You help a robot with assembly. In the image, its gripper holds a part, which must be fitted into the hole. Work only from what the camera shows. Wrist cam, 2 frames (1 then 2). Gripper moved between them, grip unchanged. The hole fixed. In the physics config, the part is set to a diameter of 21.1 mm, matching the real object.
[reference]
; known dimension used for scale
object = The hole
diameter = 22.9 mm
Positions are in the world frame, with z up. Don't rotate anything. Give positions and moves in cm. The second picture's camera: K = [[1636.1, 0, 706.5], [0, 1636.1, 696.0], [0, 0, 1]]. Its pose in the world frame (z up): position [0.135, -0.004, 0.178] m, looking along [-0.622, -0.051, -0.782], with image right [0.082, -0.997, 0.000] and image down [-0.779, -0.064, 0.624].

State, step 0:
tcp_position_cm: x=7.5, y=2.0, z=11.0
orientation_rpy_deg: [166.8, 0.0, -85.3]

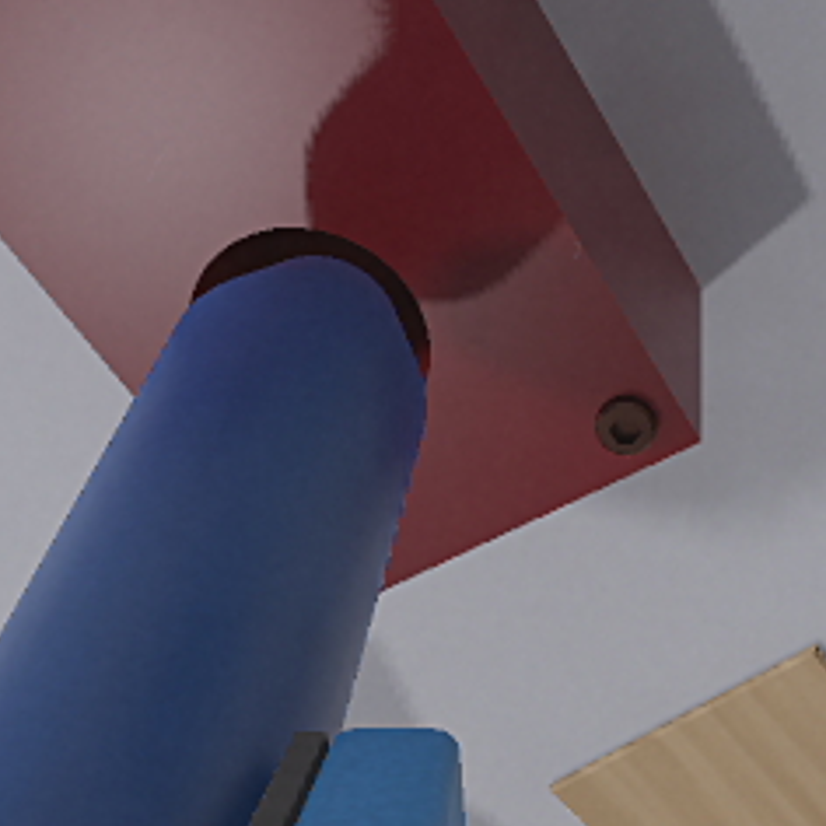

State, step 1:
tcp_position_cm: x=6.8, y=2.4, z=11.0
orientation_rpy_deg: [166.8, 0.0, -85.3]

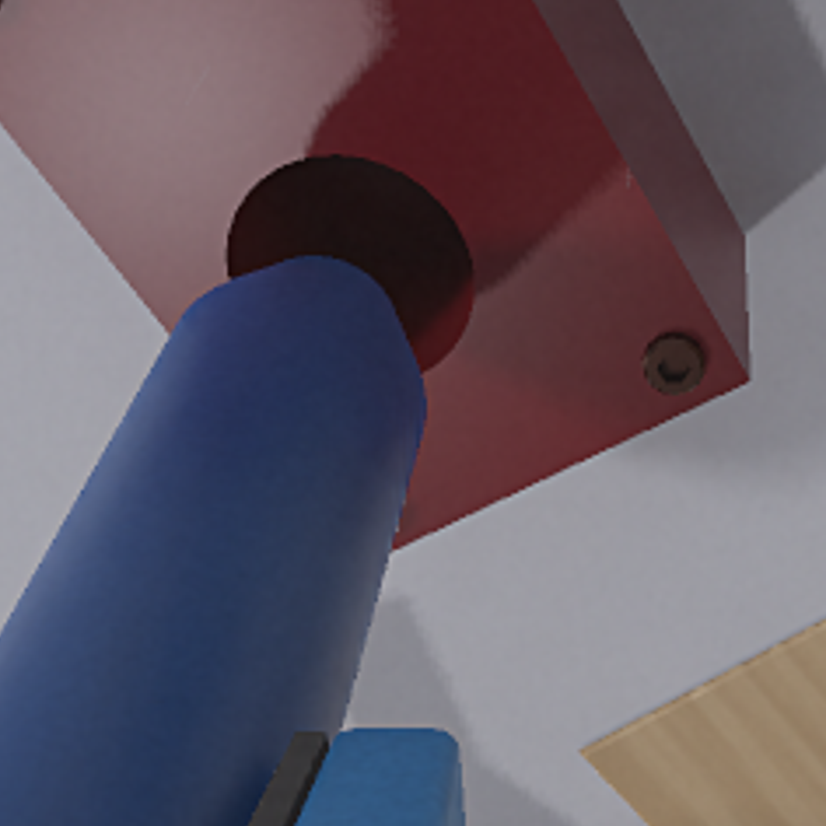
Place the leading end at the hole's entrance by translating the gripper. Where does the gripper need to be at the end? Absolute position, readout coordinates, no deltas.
x=6.8, y=2.4, z=9.9
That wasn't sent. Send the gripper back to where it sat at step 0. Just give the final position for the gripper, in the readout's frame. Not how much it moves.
x=7.5, y=2.0, z=11.0
